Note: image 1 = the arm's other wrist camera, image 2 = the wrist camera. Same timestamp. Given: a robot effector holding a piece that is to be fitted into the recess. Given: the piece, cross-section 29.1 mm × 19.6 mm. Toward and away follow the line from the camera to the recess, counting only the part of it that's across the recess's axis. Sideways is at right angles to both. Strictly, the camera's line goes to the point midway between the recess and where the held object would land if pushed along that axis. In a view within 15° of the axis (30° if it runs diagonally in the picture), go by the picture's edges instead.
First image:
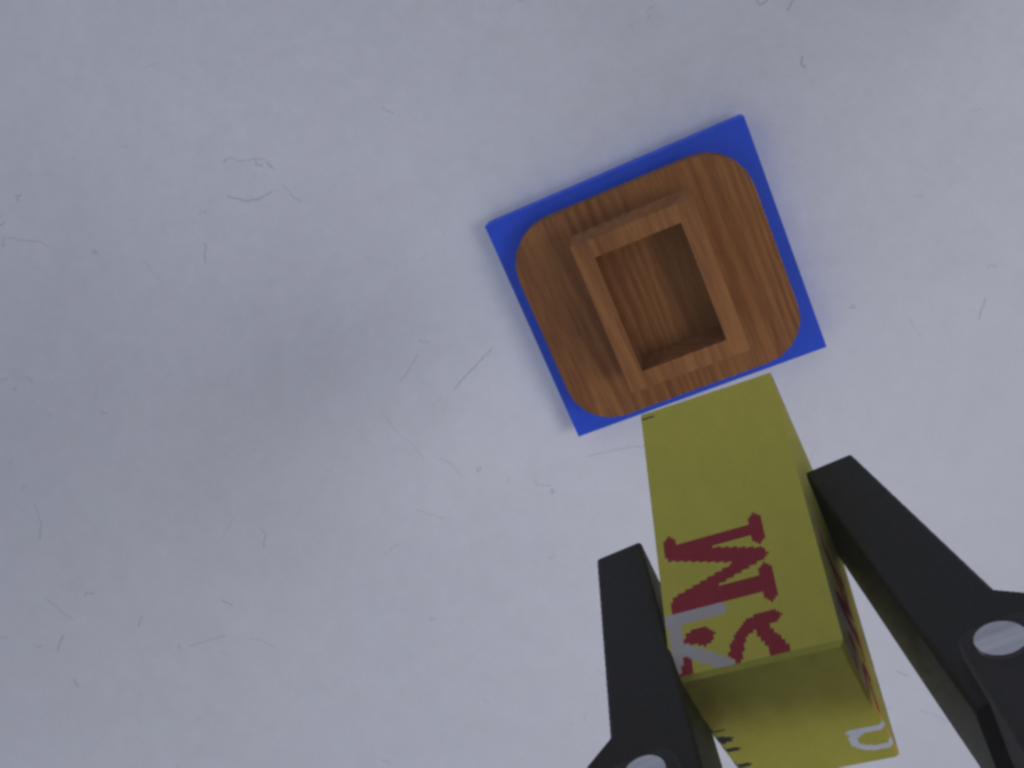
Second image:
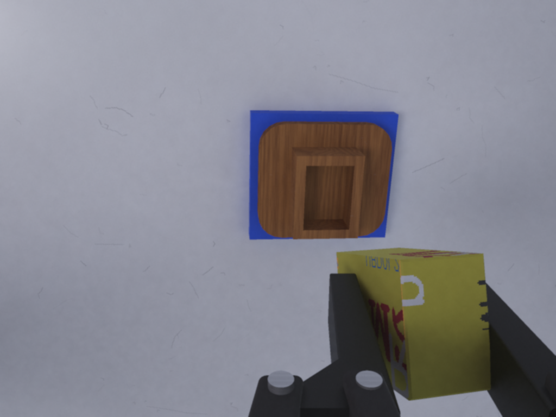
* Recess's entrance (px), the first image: x=661, y=298
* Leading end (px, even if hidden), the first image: x=735, y=453
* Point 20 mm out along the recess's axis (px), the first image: x=664, y=320
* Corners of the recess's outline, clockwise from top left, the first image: x=594, y=257, x=681, y=222, x=726, y=339, x=642, y=371
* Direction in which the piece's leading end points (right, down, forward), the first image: [0.02, -0.67, 0.74]
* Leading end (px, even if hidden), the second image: x=370, y=299
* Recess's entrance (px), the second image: x=328, y=198
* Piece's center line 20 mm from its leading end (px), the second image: x=400, y=309
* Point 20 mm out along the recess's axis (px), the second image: x=337, y=214
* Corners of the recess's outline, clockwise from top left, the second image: x=306, y=165, x=354, y=165, x=349, y=229, x=303, y=230
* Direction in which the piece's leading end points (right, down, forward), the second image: [-0.19, 0.06, 0.98]
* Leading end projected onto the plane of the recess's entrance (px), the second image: x=314, y=193
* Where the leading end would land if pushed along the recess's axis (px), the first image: x=690, y=298
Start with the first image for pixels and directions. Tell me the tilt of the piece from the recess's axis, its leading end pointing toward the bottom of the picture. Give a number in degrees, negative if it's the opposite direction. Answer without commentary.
-23.3
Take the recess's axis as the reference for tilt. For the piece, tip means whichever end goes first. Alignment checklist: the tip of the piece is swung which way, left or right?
left
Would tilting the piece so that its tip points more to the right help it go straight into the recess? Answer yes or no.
yes
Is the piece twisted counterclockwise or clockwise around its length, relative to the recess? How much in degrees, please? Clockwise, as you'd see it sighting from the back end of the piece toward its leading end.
1.6° counterclockwise
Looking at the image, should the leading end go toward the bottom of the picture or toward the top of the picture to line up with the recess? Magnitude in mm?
0 mm
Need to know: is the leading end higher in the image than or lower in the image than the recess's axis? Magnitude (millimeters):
0 mm
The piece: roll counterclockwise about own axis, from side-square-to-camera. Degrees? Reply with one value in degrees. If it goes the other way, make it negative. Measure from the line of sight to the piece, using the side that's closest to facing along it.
10.0
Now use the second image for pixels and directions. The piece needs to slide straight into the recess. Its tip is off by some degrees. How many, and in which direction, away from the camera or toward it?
17.8 degrees, away from the camera.
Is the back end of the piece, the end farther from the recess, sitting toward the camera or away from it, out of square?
Toward the camera
